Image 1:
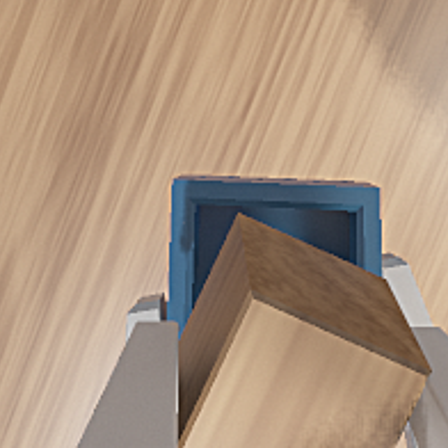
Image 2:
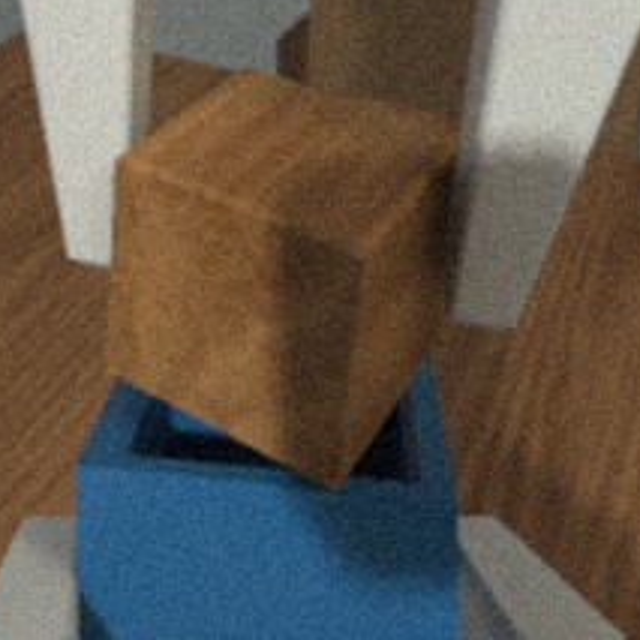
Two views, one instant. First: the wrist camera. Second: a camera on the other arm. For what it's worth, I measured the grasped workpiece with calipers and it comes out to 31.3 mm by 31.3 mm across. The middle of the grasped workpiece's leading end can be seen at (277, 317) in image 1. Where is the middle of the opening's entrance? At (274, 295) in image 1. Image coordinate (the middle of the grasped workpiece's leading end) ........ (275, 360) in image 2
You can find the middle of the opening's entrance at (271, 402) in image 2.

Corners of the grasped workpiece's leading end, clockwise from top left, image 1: (240, 216), (380, 279), (315, 417), (175, 355)
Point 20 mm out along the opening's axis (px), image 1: (275, 315)
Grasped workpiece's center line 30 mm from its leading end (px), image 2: (294, 155)
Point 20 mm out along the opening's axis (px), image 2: (271, 250)
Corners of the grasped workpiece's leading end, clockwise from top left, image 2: (115, 375), (232, 262), (427, 346), (332, 488)
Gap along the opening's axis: 0.67 cm
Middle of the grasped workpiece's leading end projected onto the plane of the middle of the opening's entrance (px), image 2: (275, 411)
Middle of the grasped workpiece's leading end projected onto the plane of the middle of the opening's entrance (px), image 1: (277, 310)

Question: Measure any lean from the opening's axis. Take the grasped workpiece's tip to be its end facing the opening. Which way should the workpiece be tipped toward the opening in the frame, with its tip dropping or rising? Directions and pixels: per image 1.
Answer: dropping

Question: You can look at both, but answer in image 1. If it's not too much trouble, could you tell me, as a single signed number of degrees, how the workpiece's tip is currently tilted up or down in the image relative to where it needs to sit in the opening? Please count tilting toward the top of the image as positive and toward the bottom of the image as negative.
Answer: +17°

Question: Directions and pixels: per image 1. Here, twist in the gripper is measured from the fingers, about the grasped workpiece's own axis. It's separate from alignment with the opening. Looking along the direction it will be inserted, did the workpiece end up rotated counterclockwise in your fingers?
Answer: No

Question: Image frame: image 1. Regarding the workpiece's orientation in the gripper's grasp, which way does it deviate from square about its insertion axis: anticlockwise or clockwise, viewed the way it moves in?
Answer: Clockwise

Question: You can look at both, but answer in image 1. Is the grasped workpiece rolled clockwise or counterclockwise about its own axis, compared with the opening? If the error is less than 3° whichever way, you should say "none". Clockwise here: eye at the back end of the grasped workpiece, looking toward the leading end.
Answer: Clockwise

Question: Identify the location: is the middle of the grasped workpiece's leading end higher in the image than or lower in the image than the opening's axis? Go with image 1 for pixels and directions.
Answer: Lower

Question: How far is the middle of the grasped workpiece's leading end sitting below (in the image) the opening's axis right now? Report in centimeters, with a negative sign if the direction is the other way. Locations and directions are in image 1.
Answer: 0.27

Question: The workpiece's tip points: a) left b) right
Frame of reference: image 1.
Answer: a

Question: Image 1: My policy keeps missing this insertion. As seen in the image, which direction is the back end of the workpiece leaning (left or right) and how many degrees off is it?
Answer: Right, 5 degrees
